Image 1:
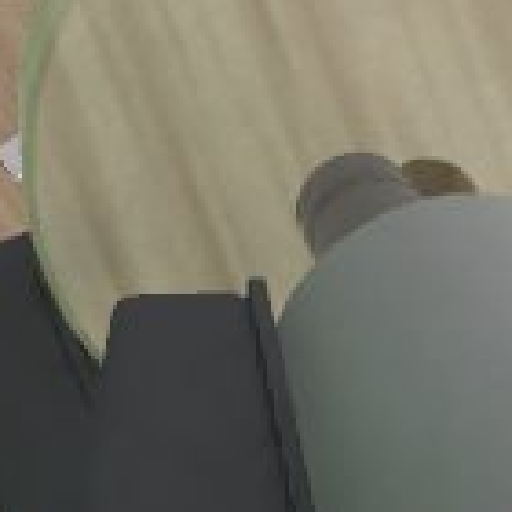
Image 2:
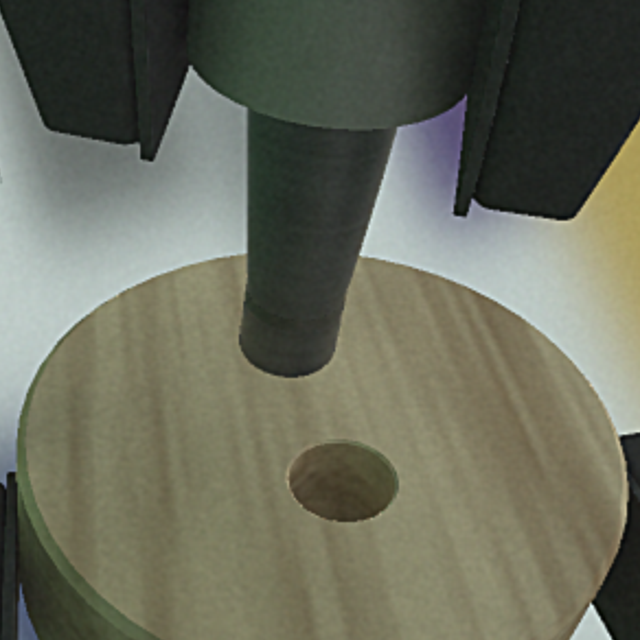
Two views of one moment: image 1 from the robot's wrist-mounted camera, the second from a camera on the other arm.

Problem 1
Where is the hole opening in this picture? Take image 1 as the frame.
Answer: (419, 217)

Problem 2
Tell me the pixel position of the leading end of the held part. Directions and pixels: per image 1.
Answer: (353, 204)

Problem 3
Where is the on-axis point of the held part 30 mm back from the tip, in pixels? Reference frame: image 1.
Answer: (467, 393)

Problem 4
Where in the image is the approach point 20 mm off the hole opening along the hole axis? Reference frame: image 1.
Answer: (493, 323)

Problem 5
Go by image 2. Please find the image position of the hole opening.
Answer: (342, 479)

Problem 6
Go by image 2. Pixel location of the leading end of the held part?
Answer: (286, 346)

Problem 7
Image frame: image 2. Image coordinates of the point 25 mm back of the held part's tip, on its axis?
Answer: (328, 69)

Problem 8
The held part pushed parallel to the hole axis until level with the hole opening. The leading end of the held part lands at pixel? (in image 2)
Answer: (272, 424)

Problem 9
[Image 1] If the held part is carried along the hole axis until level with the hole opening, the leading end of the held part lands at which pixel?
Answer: (327, 162)

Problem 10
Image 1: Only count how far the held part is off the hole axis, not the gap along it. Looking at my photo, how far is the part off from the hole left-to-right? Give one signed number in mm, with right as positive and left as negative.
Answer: -6.9 mm

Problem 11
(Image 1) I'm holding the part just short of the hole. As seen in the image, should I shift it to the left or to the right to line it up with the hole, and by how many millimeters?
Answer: To the right, 6.9 mm

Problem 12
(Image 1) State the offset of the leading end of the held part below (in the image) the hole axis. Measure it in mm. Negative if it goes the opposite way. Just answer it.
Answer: -4.6

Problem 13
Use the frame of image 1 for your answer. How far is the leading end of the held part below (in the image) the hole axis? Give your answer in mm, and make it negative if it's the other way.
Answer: -4.6
